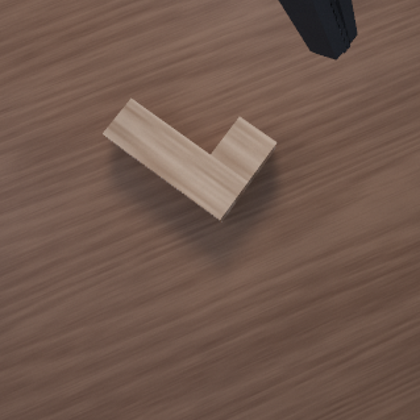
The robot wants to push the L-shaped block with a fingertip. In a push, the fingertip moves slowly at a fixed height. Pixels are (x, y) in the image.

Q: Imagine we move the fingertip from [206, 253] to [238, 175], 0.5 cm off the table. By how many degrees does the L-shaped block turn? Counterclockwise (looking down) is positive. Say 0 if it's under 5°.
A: 34
